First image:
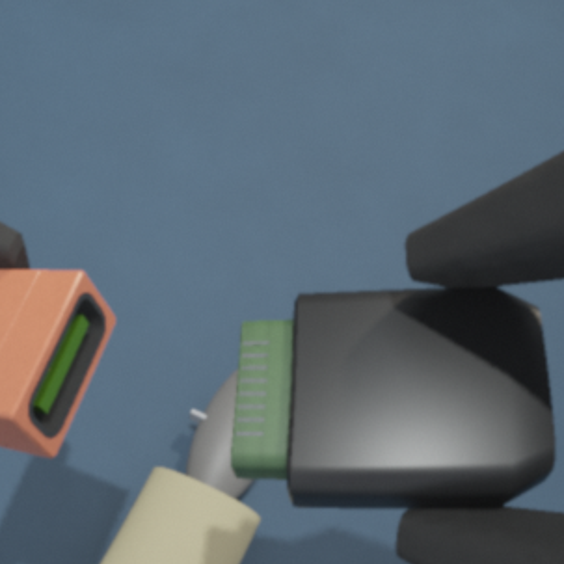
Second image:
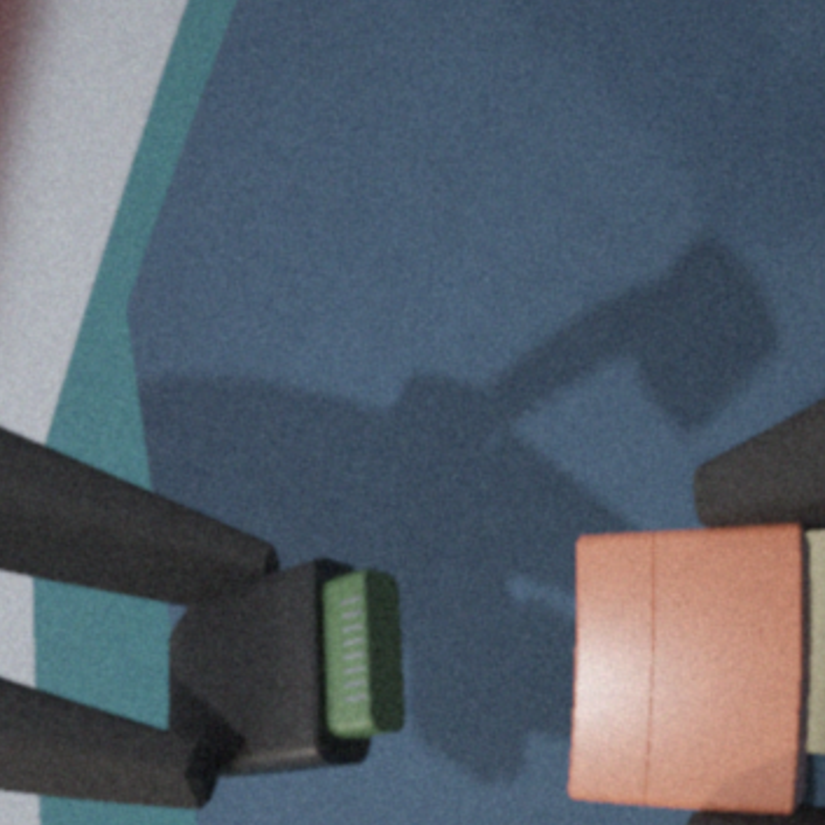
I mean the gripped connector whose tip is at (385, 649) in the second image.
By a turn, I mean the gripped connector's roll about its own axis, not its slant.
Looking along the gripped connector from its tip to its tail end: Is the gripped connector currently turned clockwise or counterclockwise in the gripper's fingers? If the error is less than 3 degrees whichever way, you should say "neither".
Counterclockwise
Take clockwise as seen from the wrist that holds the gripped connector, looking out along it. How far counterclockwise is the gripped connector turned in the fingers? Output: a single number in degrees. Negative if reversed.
-24
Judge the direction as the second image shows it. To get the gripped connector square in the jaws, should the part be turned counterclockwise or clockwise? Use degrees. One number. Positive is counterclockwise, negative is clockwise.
-24
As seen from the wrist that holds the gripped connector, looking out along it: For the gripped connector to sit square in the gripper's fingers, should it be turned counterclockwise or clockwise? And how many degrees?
Counterclockwise, 24 degrees
